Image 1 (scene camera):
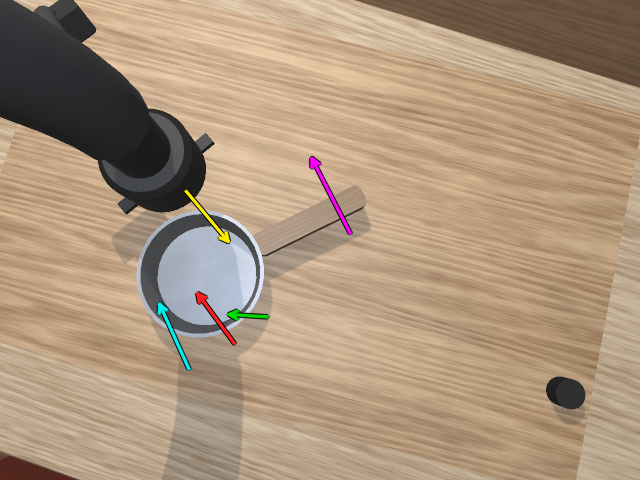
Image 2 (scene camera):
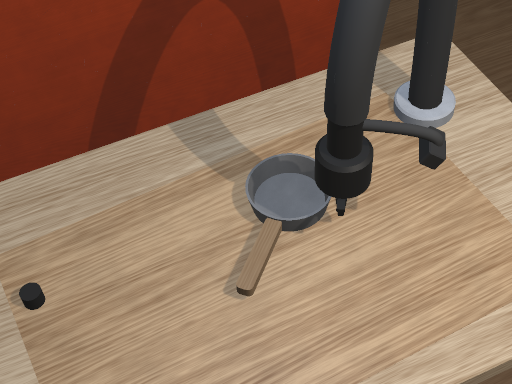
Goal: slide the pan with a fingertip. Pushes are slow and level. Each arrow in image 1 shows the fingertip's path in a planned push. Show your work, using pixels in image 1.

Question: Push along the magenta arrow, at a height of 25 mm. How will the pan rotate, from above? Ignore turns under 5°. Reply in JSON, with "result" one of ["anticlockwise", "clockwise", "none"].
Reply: Center of mass: (215, 269)
Path: (350, 232) to (311, 158)
Looking along the push, its line passes 131 mm right of the center of mass.
Pushing on the right turns it counterclockwise.
Answer: {"result": "anticlockwise"}
